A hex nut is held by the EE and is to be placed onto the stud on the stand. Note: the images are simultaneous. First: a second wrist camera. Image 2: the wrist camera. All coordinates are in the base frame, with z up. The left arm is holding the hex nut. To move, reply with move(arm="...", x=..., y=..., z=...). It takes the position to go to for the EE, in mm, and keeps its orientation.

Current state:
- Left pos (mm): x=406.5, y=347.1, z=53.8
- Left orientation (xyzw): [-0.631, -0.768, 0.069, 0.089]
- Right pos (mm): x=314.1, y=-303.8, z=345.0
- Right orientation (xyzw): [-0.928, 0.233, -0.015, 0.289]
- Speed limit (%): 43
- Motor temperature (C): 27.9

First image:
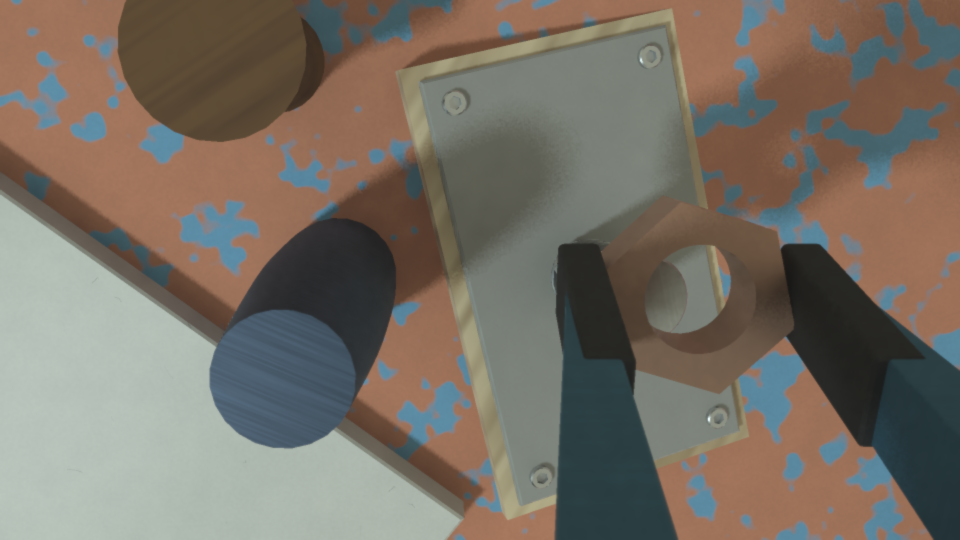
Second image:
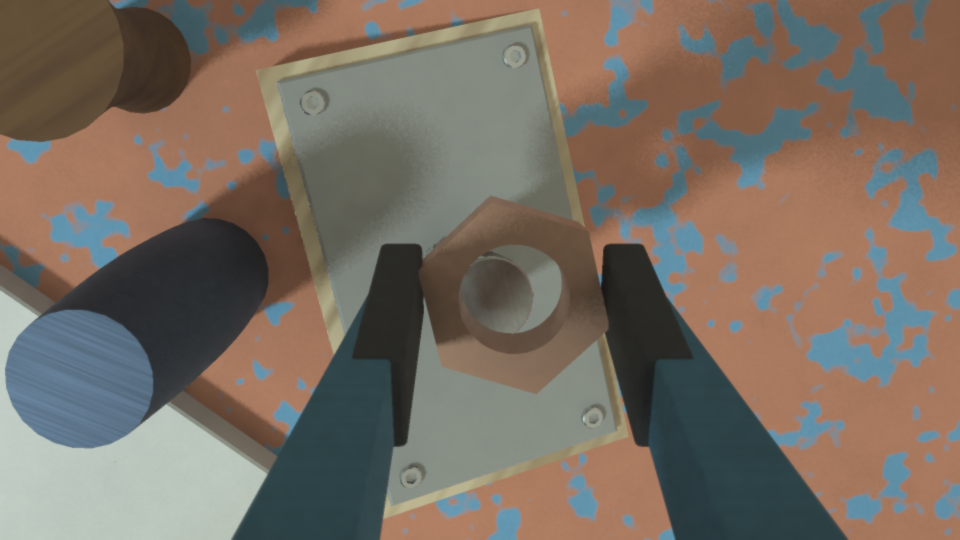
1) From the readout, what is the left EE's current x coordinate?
406.5
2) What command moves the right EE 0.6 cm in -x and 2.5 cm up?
move(arm="right", x=308.1, y=-303.8, z=370.0)
